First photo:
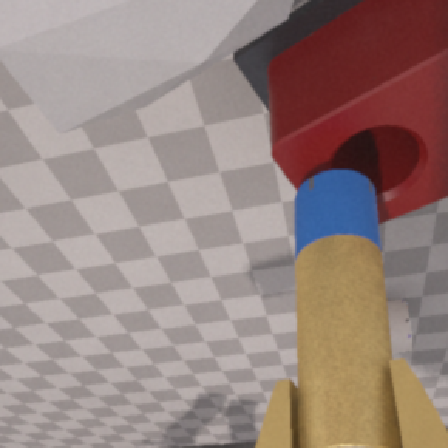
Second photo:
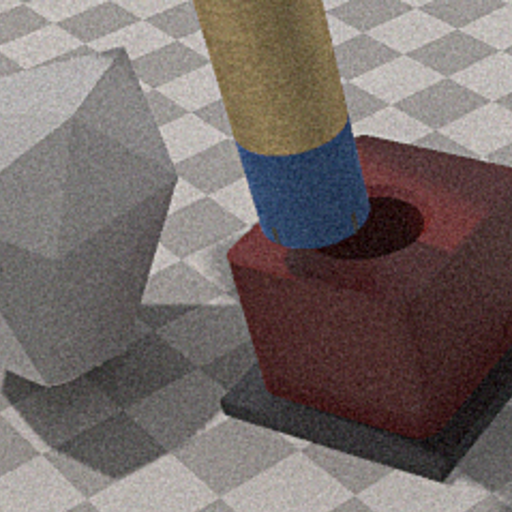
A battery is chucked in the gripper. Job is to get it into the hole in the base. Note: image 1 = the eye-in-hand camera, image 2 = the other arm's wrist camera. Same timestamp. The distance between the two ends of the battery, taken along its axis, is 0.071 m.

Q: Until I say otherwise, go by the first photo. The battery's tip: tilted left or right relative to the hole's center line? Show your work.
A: Tip at x=334, y=199
50 mm back along its center line: x=344, y=372
If it were straight, that would be at x=353, y=369
The difference has a component of 9.5 px left
At about 4.63 px/mm, that's 9.5 / 4.63 = 2.1 mm
Its rear end leans asin(2.1 / 50) = 2° that way, so its tip points right
=> right

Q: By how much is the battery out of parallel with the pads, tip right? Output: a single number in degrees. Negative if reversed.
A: 3

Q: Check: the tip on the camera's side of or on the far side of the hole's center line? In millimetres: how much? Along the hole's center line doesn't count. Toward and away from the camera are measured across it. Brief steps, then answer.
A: The first photo: tip at x=334, y=199, hole at x=375, y=168
The second photo: tip at x=315, y=216, hole at x=366, y=221
Let g be the gap along the axis, d the offset away from the first photo's camera, and s the offset to the right in the first photo
s ≈ -11.4 mm
In the first photo it looks 4.7 mm out along the axis: 0.69 g + 0.72 d + 0.04 s = 4.7
In the second photo it looks 2.5 mm out along the axis: 0.85 g - 0.44 d + 0.3 s = 2.5
Solving: g = 7.1 mm, d = 0.3 mm
=> far side, 0.3 mm

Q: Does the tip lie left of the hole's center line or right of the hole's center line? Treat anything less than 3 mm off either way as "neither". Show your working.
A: Tip at x=334, y=199, hole at x=375, y=168
Gap along the axis ≈ 7.2 mm
Pushed straight in, it lands at x=331, y=179
Its miss has a component of 44.8 px left
Scale that way ≈ 3.93 px/mm
Offset = 44.8 / 3.93 = 11.4 mm
=> left

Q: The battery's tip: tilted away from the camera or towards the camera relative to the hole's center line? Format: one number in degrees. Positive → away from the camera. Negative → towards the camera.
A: -1
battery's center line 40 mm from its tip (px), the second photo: x=262, y=17
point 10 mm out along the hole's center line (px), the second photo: x=356, y=176
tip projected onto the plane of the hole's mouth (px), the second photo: x=323, y=248

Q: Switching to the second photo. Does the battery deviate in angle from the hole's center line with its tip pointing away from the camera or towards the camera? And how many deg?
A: away, 2°
